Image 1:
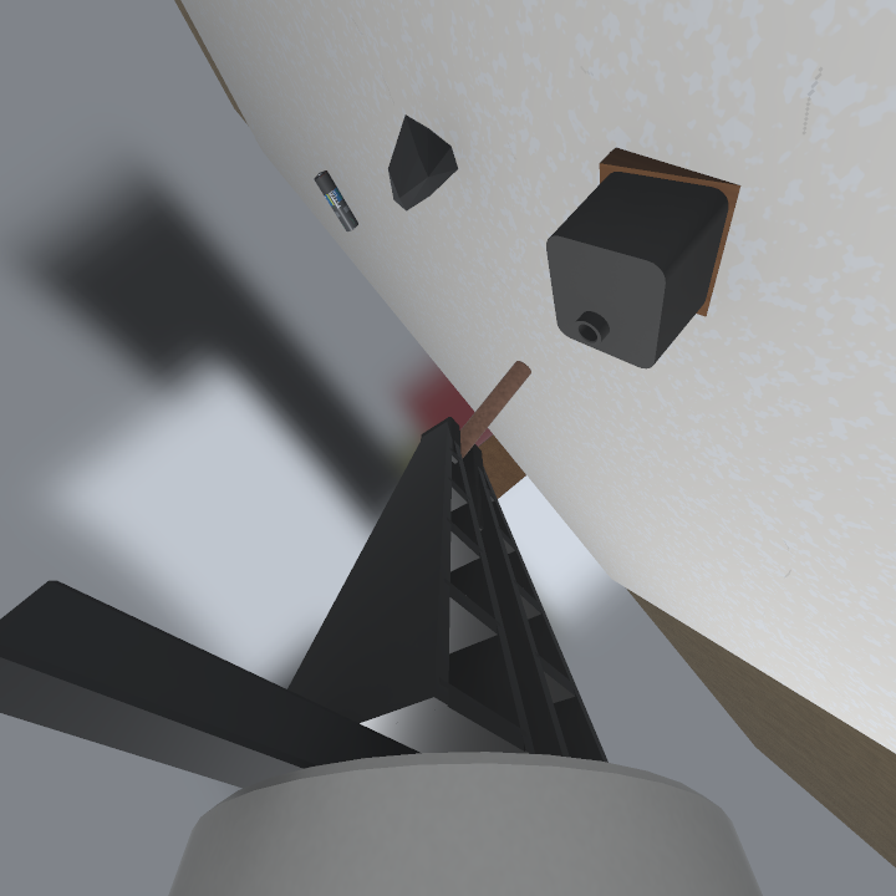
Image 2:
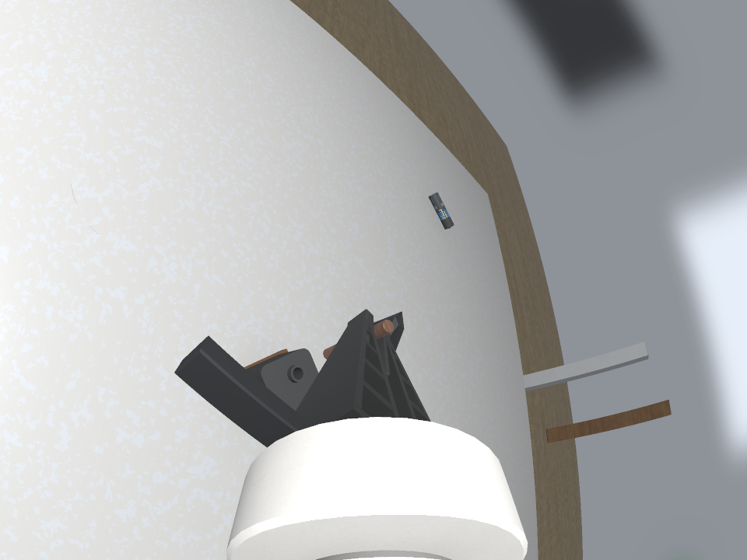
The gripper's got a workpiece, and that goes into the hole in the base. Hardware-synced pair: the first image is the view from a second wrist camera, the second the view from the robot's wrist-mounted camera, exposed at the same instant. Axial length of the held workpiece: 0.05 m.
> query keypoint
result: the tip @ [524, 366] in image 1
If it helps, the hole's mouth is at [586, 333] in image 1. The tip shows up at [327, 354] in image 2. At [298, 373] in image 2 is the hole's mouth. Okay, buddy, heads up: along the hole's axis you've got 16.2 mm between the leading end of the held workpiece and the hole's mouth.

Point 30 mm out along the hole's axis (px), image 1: [523, 406]
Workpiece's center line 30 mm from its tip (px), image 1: [464, 440]
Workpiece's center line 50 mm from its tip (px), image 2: [388, 326]
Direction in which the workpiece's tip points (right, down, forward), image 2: [-0.61, 0.39, 0.69]
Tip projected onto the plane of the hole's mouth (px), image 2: [311, 357]
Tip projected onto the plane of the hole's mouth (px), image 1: [556, 330]

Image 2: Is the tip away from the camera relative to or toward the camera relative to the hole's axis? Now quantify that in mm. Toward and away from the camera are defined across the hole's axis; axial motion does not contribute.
Away, 10 mm

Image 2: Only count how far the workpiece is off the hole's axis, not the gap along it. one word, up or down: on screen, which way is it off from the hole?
up

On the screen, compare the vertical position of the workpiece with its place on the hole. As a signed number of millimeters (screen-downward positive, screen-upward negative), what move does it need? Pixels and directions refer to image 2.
+7 mm

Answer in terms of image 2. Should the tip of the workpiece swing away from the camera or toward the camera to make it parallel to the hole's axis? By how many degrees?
Toward, 1°

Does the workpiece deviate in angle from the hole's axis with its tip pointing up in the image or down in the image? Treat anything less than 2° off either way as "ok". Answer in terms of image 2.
Down

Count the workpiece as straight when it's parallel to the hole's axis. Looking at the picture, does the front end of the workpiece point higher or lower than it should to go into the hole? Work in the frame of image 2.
lower
